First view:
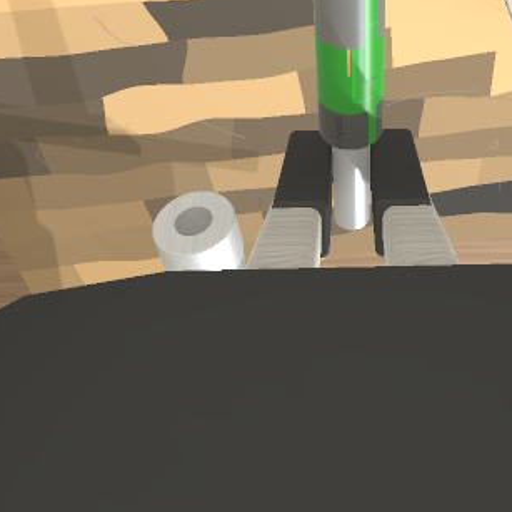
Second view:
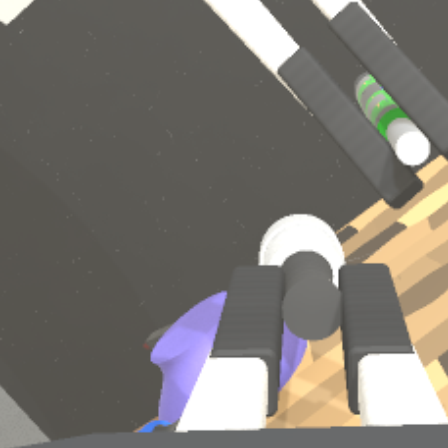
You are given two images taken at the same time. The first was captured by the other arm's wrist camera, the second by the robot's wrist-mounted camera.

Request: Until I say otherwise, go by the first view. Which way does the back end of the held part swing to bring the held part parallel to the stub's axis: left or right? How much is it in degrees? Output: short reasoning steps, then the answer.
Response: Leading end at (193, 221)
10 mm back along its center line: (204, 257)
If it were straight, that would be at (200, 256)
The difference has a component of 4.9 px right
At about 5.57 px/mm, that's 4.9 / 5.57 = 0.9 mm
Its back end leans asin(0.9 / 10) = 5° that way, so its leading end points left
Final answer: 5° left
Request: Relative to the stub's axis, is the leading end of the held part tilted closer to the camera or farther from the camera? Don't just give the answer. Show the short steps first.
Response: Leading end at (193, 221)
10 mm back along its center line: (204, 257)
If it were straight, that would be at (200, 256)
The difference has a component of 1.9 px closer to the camera
At about 4.44 px/mm, that's 1.9 / 4.44 = 0.4 mm
Its back end leans asin(0.4 / 10) = 2° that way, so its leading end points farther from the camera
Final answer: Farther
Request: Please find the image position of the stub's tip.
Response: (352, 216)
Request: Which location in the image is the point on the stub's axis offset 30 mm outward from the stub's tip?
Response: (353, 314)
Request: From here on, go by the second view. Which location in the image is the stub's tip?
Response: (412, 148)
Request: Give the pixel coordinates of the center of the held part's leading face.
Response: (299, 253)
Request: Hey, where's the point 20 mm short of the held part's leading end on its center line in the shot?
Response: (305, 274)
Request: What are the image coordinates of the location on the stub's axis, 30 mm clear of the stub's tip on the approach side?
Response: (433, 177)
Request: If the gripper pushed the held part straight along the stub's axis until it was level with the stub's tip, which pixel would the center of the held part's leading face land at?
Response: (300, 252)
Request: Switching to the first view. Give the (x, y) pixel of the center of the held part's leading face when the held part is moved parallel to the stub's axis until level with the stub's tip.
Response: (192, 217)
